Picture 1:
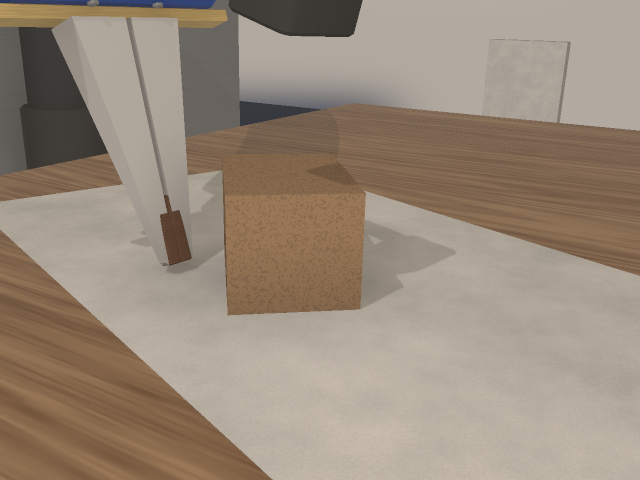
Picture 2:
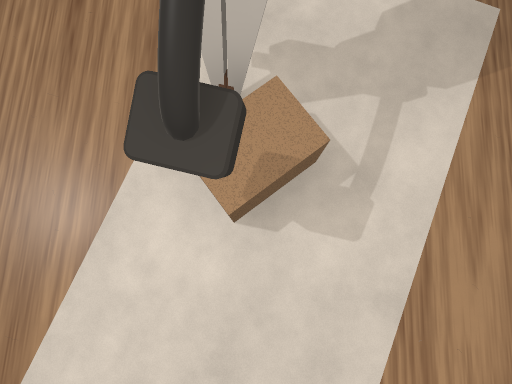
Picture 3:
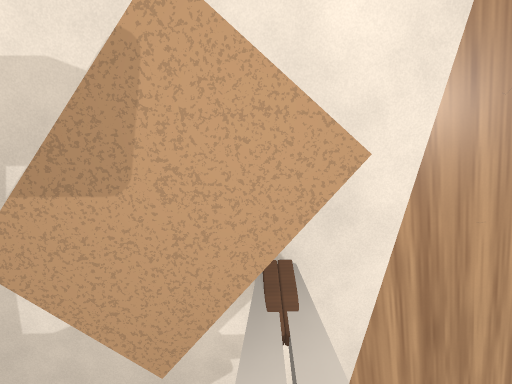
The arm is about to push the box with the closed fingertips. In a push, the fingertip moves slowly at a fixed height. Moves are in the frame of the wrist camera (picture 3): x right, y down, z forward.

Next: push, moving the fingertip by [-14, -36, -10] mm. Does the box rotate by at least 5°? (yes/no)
yes

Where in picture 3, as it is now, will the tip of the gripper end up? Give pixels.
[243, 182]

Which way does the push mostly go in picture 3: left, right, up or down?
up

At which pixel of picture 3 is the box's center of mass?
[185, 184]

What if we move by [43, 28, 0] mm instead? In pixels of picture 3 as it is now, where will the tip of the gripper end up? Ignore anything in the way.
[376, 329]

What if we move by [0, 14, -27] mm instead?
[282, 327]

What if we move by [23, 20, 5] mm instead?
[326, 307]

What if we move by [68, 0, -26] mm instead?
[481, 285]
